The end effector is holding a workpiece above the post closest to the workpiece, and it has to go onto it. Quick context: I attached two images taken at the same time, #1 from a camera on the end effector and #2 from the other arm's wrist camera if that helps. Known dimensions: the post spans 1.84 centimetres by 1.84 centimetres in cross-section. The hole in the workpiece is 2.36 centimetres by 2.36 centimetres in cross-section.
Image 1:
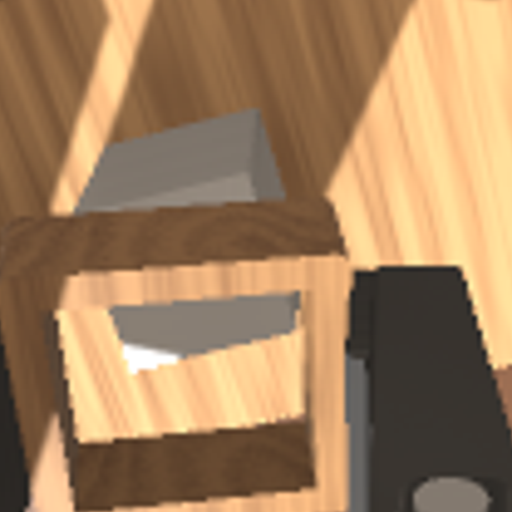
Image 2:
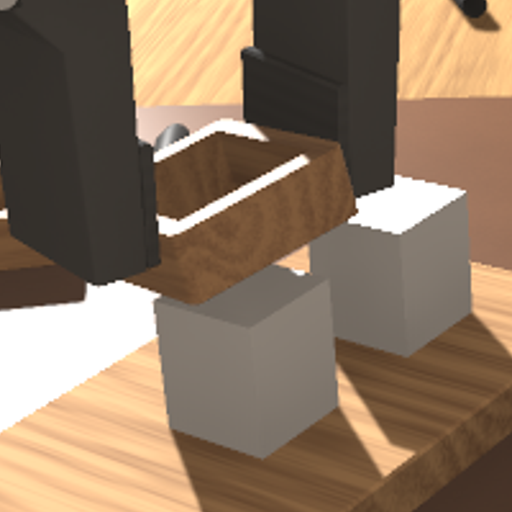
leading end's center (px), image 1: [183, 339]
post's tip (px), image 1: [187, 276]
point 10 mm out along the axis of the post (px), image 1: [176, 320]
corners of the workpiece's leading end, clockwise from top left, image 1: [1, 217], [334, 193], [337, 442], [48, 471]
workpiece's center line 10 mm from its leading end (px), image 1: [188, 401]
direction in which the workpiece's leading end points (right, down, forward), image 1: [-0.17, -0.56, 0.81]
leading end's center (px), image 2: [220, 241]
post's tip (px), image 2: [240, 289]
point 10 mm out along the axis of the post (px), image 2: [234, 226]
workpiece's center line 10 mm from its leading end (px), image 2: [201, 179]
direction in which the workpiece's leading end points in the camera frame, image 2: [0.26, 0.87, 0.42]
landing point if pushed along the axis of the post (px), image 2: [224, 281]
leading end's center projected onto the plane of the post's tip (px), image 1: [190, 310]
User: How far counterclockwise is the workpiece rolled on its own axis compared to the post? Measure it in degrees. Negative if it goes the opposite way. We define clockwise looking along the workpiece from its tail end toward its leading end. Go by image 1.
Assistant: -14
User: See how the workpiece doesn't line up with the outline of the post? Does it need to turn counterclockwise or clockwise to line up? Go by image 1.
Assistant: counterclockwise
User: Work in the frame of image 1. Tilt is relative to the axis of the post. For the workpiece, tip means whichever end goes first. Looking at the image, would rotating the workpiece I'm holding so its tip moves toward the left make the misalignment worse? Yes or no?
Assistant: Yes
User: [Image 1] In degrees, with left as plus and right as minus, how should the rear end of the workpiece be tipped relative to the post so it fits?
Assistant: +9°
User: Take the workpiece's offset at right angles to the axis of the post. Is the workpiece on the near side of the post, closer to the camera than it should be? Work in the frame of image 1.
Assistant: No
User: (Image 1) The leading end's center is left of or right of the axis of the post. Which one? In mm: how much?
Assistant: right, 1.1 mm
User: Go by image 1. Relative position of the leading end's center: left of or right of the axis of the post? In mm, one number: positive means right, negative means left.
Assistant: 1.1
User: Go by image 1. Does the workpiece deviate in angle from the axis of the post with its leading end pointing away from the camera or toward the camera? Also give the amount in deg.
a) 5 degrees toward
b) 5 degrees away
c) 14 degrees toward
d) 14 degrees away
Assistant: a
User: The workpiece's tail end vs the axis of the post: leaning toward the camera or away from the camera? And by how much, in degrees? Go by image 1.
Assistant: away, 5 degrees
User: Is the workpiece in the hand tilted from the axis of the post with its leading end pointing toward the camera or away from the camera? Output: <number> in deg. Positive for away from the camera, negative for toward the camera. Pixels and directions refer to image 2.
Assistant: -2
